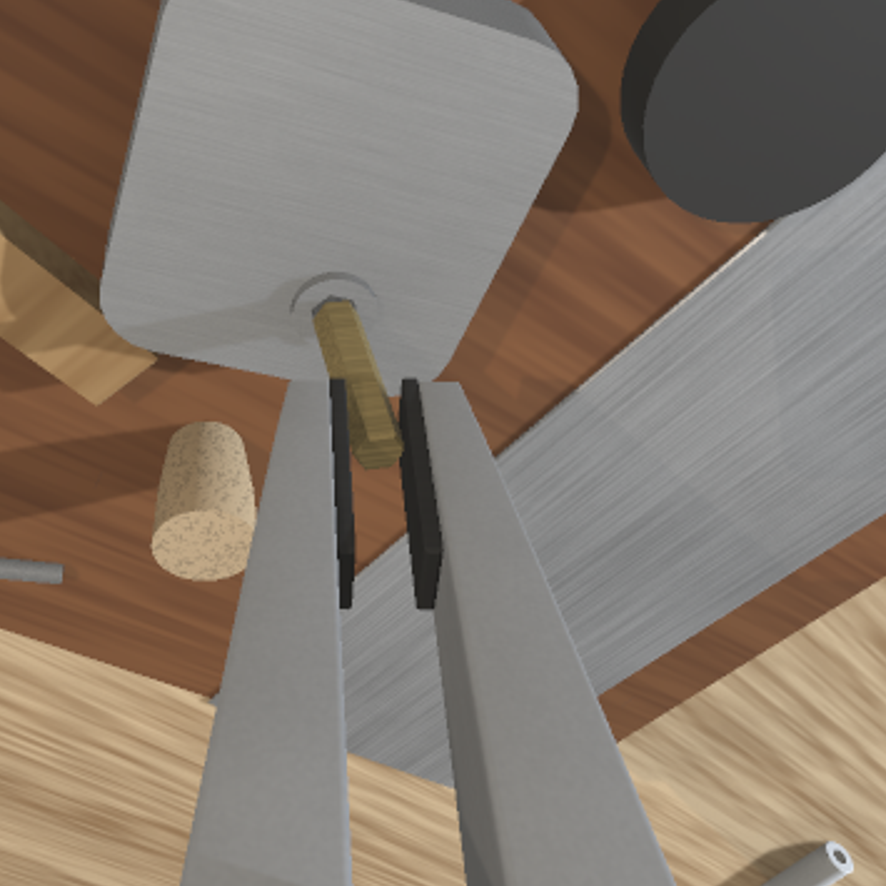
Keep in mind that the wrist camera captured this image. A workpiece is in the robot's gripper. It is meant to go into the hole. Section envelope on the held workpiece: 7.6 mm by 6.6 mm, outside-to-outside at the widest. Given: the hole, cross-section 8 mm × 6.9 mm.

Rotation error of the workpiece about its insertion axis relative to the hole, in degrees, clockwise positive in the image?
-17

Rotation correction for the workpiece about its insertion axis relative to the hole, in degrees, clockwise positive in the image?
+17

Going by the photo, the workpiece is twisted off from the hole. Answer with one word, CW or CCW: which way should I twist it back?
CW

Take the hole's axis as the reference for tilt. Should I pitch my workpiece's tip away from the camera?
Yes.

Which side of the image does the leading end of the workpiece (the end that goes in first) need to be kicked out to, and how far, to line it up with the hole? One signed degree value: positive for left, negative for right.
-6°

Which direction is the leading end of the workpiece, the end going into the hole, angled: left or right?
left

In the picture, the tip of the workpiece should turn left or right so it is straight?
right
